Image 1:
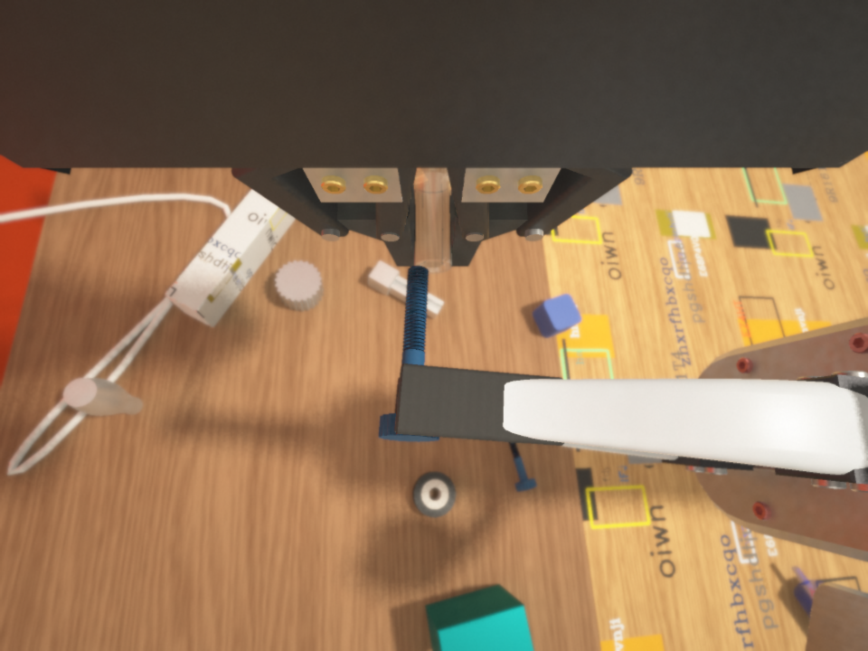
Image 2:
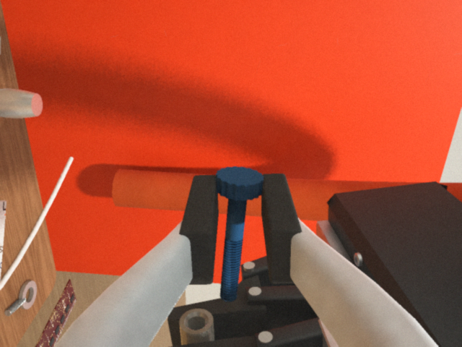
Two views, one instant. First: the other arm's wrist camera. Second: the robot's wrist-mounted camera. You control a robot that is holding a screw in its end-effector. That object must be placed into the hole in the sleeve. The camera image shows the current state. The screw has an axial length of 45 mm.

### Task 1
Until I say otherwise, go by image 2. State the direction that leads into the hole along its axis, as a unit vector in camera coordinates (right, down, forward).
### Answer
[0.03, 0.90, 0.43]
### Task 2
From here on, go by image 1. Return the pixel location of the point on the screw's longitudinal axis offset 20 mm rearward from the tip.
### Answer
(414, 339)
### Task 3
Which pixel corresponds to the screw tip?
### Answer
(418, 270)
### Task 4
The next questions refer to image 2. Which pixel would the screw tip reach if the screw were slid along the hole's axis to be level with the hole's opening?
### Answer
(228, 309)
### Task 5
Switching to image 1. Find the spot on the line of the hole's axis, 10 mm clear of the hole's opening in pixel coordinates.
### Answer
(433, 298)
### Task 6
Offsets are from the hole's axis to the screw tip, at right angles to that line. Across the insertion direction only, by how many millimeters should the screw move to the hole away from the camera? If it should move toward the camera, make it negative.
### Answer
+11.2 mm
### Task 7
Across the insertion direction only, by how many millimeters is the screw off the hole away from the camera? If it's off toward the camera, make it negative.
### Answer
-11.2 mm
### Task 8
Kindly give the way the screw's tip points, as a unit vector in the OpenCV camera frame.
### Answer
[0.04, -0.93, 0.35]
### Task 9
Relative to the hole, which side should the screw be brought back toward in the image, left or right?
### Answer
Right
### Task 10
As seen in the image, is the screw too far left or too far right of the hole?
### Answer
Too far left
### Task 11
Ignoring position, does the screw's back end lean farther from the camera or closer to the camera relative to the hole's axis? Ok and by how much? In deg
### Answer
6° closer
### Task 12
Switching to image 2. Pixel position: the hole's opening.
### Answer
(196, 320)
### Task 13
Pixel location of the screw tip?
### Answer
(228, 296)
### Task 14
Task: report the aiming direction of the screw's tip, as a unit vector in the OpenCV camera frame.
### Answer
[-0.08, 0.92, 0.38]
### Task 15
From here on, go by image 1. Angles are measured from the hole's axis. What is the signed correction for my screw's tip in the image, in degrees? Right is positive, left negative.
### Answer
-2°
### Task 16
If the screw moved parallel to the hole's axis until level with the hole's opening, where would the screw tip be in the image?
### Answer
(418, 251)
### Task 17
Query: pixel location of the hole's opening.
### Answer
(432, 266)
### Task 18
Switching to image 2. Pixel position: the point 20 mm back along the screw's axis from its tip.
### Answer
(233, 245)
